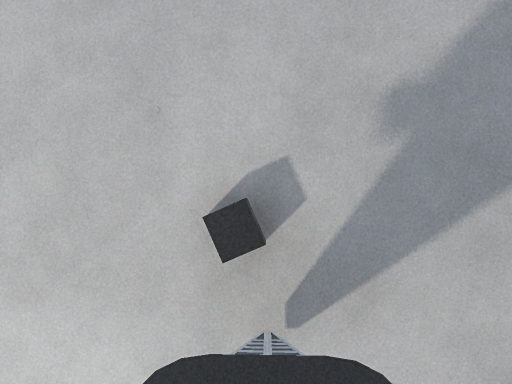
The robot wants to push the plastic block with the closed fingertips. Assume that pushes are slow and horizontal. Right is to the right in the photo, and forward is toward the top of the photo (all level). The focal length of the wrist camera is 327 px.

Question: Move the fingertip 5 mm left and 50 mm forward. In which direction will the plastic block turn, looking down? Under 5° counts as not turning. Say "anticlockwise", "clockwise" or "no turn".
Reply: anticlockwise
